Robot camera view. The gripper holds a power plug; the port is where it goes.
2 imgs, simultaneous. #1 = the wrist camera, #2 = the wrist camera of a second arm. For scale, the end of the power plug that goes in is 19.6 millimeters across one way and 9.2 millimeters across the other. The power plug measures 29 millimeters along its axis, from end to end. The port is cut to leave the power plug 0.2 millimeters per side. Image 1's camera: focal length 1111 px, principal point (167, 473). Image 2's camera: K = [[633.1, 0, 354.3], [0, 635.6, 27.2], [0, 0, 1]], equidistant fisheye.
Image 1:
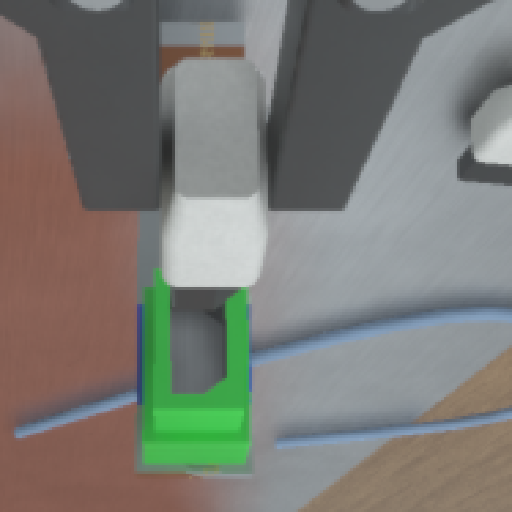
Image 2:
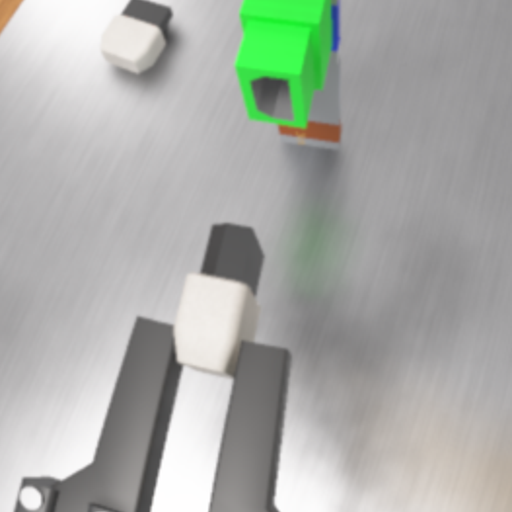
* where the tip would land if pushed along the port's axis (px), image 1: (198, 338)
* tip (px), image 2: (238, 238)
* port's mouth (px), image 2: (272, 98)
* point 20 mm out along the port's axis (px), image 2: (253, 175)
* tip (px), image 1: (206, 244)
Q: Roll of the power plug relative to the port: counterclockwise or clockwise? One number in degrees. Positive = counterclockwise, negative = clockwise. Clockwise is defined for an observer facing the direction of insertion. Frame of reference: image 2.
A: 0
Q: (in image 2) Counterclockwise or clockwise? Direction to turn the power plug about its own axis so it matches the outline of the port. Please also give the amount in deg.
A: 0°
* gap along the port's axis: 35.1 mm
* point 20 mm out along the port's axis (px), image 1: (202, 288)
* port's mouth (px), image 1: (198, 337)
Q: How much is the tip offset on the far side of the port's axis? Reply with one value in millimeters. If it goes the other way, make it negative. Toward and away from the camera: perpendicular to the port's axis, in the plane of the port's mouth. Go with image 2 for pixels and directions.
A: -0.1
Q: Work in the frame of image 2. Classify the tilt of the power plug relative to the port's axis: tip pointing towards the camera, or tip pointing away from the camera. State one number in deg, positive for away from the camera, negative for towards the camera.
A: 0
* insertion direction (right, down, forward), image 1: [0.00, 0.25, 0.97]
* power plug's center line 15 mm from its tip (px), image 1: (210, 190)
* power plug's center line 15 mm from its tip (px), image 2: (223, 304)
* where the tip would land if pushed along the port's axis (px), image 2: (272, 98)
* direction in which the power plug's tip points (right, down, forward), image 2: [0.15, -0.79, 0.60]
